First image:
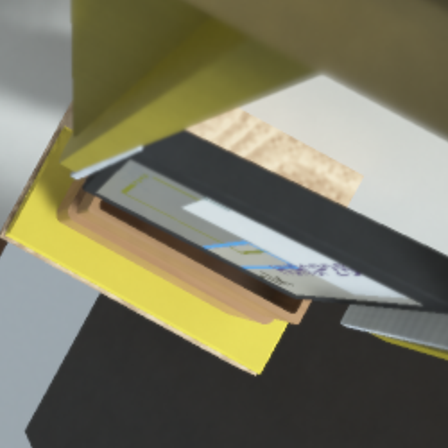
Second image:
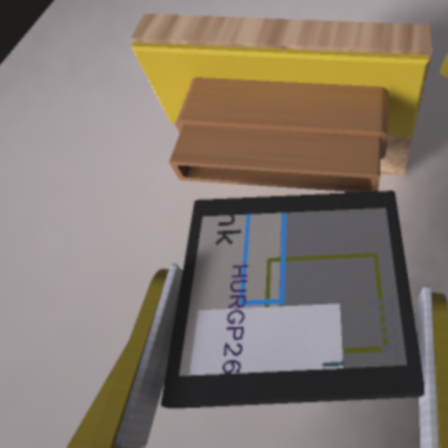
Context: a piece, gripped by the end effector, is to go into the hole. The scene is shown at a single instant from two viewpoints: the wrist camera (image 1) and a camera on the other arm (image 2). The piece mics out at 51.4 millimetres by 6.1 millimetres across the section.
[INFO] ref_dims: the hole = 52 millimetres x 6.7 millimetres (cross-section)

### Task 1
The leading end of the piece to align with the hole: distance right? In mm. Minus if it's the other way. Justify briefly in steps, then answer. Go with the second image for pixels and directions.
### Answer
Leading end at [295, 199], hole at [274, 177]
Gap along the axis ≈ 5.3 mm
Pushed straight in, it lands at [298, 181]
Its miss has a component of 24.1 px right
Scale that way ≈ 3.76 px/mm
Offset = 24.1 / 3.76 = 6.4 mm
Final answer: -6.4
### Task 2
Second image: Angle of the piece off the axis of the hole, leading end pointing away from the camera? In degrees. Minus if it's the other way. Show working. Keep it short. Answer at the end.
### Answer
Leading end at [295, 199]
30 mm back along its center line: [294, 325]
If it were straight, that would be at [276, 324]
The difference has a component of 0.8 px towards the camera
At about 1.04 px/mm, that's 0.8 / 1.04 = 0.8 mm
Its rear end leans asin(0.8 / 30) = 2° that way, so its leading end points away from the camera
Final answer: 2
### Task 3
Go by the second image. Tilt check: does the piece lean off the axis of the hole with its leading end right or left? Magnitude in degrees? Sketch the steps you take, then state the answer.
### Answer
Leading end at [295, 199]
30 mm back along its center line: [294, 325]
If it were straight, that would be at [276, 324]
The difference has a component of 17.8 px right
At about 4.6 px/mm, that's 17.8 / 4.6 = 3.9 mm
Its rear end leans asin(3.9 / 30) = 7° that way, so its leading end points left
Final answer: left, 7°
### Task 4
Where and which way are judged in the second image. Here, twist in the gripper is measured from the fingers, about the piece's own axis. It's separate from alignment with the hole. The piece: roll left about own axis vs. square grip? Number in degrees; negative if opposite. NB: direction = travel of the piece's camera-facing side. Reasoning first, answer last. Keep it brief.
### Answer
Across its leading end, its midline runs from [196, 204] to [394, 195]
Square in the fingers, that would run from [196, 204] to [394, 195]
So it's rolled about 0°
Final answer: 0
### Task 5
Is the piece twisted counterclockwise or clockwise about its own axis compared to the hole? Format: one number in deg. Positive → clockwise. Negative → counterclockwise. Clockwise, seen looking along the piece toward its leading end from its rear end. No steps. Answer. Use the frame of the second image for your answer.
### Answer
0
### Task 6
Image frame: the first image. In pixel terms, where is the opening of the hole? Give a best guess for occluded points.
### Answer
[202, 248]
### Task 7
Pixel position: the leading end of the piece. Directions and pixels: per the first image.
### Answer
[191, 230]
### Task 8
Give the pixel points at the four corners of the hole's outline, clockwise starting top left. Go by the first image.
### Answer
[111, 182], [308, 290], [294, 315], [97, 207]
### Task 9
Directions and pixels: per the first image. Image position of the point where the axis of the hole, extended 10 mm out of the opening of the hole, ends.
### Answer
[225, 249]
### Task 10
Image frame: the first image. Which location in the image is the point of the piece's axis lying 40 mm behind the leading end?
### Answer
[284, 210]
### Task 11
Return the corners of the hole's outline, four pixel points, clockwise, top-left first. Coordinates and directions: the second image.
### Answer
[176, 164], [373, 178], [371, 190], [183, 177]
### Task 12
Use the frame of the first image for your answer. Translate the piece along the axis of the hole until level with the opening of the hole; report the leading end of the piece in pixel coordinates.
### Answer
[181, 231]
